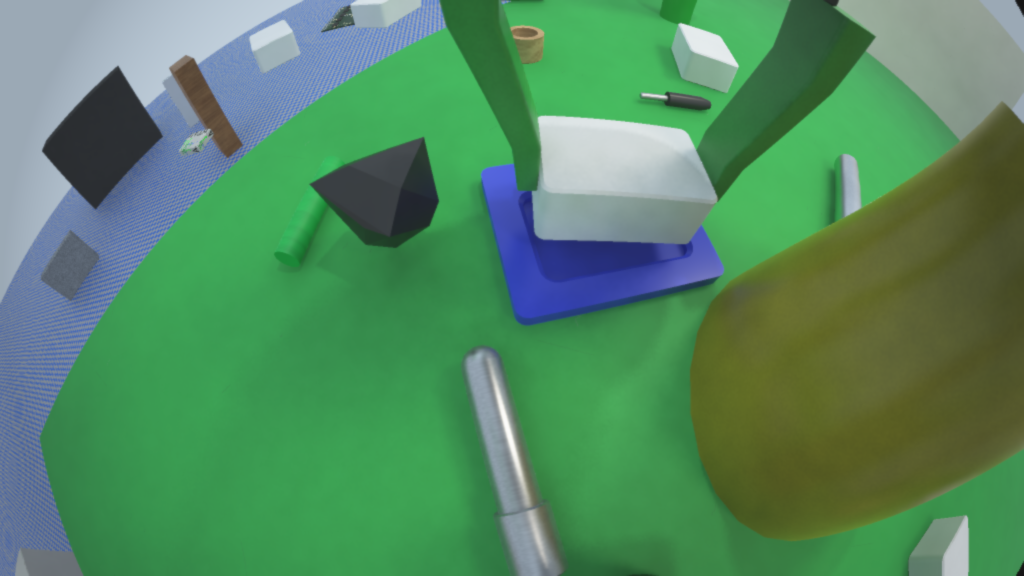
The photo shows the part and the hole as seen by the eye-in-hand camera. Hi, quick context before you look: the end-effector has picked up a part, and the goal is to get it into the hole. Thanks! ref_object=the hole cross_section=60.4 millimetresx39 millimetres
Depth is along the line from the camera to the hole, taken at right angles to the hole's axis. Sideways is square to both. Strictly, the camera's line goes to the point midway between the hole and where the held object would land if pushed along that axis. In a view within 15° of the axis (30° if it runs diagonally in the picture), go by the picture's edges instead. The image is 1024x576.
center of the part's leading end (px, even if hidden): (609, 202)
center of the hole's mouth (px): (608, 222)
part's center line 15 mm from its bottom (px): (619, 174)
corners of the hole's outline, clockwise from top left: (520, 195), (652, 179), (692, 252), (547, 279)
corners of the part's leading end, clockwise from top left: (532, 166), (665, 174), (688, 243), (537, 238)
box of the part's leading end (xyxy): [532, 166, 688, 243]
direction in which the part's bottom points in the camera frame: [-0.01, 0.46, 0.89]
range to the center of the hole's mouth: 14.4 cm
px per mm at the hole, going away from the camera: 1.9
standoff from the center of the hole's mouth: 0.77 cm
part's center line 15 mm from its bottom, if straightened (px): (619, 174)
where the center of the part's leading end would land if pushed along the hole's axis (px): (605, 214)
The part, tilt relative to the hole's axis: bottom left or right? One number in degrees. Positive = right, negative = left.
0
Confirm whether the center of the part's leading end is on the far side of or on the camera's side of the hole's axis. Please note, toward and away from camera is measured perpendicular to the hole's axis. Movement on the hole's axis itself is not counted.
far side
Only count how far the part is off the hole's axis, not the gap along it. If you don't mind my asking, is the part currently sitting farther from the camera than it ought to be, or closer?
farther
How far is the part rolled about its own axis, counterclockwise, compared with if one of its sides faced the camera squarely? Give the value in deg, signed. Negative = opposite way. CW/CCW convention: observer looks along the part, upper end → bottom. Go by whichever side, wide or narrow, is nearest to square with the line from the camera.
25
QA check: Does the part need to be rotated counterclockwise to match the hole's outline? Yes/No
Yes
